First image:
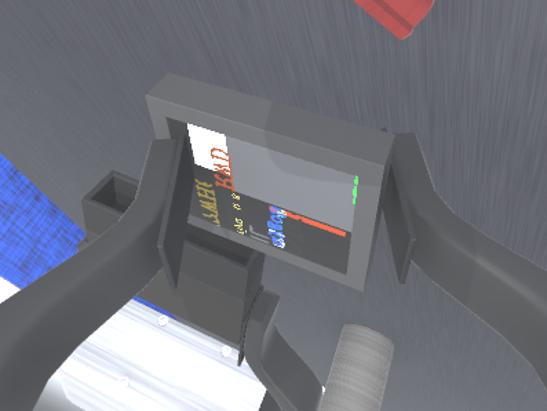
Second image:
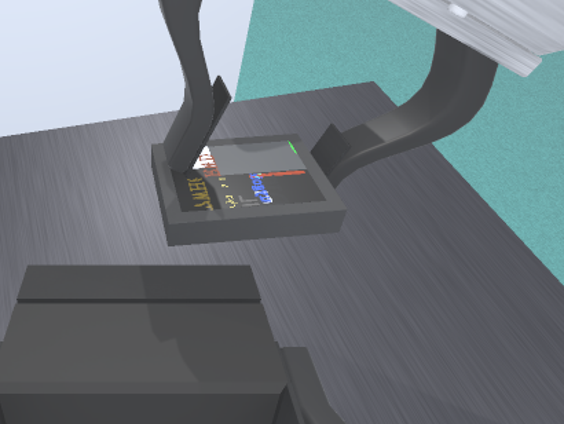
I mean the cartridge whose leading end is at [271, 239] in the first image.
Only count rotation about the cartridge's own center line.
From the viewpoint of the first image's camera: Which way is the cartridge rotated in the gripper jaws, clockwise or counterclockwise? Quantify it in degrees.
clockwise, 25 deg
